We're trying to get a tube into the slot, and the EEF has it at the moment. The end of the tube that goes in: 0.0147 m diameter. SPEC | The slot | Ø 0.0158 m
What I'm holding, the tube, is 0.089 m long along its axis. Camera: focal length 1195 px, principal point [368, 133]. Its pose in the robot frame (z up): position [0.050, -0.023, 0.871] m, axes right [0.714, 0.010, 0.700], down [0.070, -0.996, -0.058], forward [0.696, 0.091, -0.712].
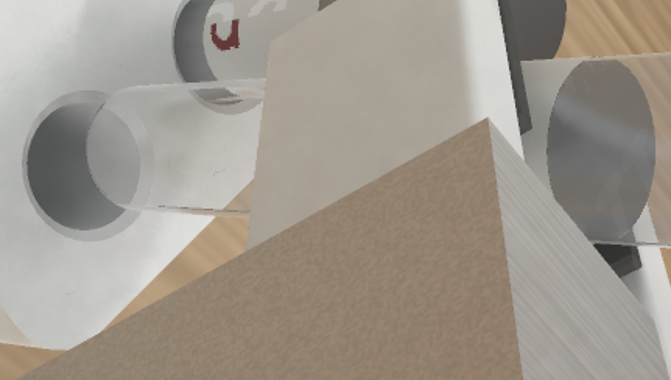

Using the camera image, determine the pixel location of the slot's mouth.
[91, 165]
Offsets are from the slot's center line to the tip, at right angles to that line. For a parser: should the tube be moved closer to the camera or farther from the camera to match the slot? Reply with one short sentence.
It should be moved closer to the camera.
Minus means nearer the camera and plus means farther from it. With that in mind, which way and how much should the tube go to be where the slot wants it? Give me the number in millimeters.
-1.7 mm
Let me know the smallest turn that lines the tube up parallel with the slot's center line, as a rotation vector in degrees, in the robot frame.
[-3, 0, 0]
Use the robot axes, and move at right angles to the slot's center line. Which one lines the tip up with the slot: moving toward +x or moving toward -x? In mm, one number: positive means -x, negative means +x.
1.5
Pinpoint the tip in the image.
[136, 148]
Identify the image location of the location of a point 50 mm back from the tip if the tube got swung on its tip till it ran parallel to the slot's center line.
[451, 120]
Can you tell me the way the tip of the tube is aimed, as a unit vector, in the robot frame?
[0.00, 0.05, -1.00]
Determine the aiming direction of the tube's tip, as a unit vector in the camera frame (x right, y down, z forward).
[-0.70, 0.01, 0.72]
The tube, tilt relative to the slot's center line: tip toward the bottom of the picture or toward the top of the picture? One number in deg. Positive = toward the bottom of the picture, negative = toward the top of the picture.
-3
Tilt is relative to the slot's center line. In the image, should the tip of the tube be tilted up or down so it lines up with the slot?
down
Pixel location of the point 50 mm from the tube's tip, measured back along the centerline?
[450, 149]
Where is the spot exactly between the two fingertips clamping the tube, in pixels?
[459, 103]
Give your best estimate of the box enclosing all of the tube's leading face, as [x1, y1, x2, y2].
[87, 92, 182, 203]
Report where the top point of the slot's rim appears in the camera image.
[86, 101]
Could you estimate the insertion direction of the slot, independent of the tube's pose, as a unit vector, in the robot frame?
[0.00, 0.00, -1.00]
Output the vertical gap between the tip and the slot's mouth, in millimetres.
7.5 mm
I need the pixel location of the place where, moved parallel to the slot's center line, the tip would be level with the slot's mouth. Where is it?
[102, 151]
